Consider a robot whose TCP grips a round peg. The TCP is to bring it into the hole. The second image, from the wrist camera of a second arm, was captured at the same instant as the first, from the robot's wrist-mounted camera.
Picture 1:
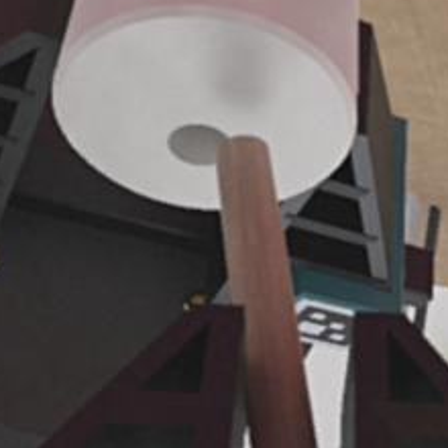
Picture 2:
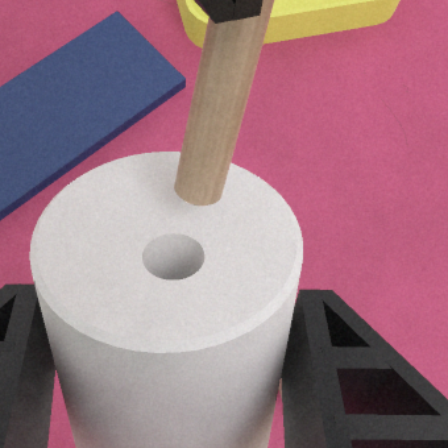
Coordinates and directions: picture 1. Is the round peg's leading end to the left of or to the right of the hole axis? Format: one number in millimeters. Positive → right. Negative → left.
4.4
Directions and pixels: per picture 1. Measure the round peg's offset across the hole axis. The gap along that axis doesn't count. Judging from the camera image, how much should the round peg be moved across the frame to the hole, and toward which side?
4.4 mm toward the left
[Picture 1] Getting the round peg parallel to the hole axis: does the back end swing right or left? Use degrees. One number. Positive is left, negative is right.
11
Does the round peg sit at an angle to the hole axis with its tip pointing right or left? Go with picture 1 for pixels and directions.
left
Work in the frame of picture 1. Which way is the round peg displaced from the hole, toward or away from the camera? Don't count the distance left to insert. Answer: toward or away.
toward
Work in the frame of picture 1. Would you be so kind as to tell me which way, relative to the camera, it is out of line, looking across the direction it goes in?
Toward the camera
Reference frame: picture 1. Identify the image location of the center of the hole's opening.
[200, 145]
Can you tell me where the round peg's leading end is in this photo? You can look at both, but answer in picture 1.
[241, 148]
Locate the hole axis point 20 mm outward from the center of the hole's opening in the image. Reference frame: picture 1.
[178, 299]
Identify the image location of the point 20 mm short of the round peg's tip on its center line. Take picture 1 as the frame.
[264, 310]
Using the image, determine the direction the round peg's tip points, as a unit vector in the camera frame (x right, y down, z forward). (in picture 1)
[-0.17, -0.77, 0.62]
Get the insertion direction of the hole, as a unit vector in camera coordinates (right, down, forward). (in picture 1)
[0.02, -0.77, 0.63]
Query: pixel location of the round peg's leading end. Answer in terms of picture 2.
[197, 194]
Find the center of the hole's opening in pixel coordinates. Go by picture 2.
[173, 256]
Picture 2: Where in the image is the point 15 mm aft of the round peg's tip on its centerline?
[223, 83]
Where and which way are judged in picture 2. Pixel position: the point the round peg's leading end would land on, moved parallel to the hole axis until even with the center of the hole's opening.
[196, 218]
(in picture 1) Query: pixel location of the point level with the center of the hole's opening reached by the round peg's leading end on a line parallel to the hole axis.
[244, 119]
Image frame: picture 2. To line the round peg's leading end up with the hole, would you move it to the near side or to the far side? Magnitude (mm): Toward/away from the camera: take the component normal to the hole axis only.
6.3 mm to the near side
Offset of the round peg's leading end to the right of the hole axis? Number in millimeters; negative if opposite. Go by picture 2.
2.8
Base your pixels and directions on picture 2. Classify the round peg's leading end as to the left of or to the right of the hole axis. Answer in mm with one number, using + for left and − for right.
-2.8
